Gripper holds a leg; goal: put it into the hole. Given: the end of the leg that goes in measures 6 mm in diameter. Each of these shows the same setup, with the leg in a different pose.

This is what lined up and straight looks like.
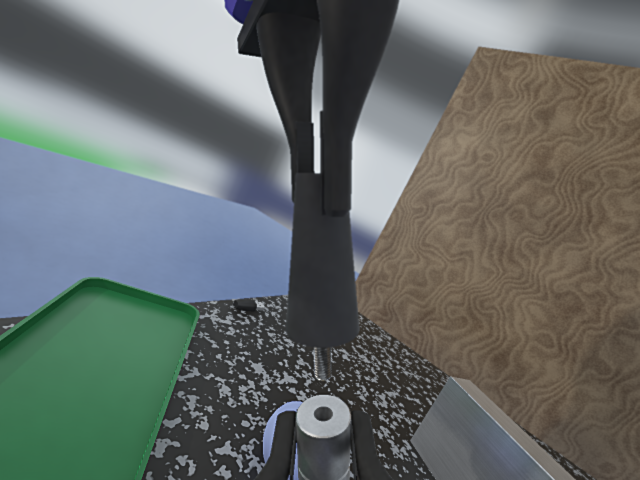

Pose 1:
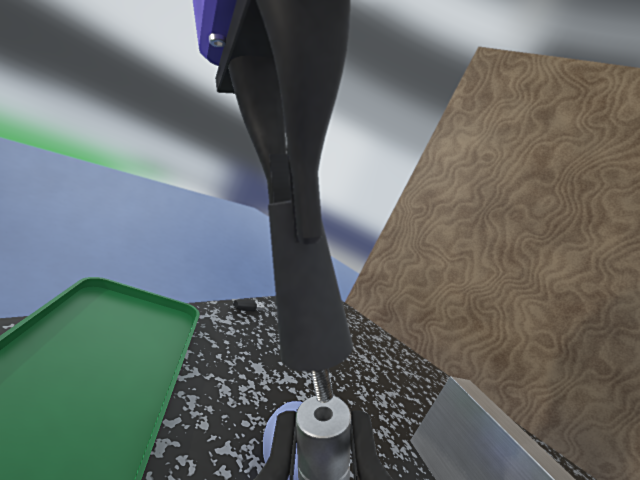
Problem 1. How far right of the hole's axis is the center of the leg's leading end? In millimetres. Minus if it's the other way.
0.6
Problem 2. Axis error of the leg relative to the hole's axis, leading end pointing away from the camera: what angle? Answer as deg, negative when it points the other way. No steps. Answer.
-2
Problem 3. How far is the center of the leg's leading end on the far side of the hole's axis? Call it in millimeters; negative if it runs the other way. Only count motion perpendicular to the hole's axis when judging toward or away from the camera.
-1.5
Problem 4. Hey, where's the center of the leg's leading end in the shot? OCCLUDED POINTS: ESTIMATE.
(324, 397)
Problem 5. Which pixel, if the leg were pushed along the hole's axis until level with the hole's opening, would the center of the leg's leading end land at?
(325, 417)

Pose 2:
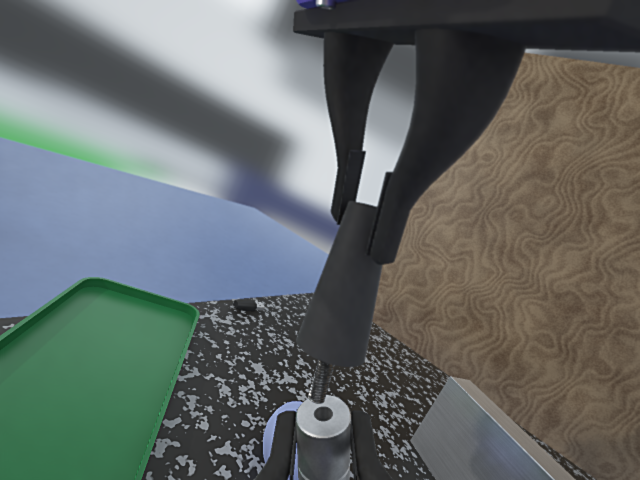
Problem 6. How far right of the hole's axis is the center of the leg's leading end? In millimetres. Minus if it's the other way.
-2.4
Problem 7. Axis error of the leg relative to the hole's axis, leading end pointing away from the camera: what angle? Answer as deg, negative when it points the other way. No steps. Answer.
-10
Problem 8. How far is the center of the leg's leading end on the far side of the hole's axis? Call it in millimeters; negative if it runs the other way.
-2.2
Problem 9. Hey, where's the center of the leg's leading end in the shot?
(316, 398)
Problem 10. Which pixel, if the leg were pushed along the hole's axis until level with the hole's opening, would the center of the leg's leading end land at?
(316, 418)
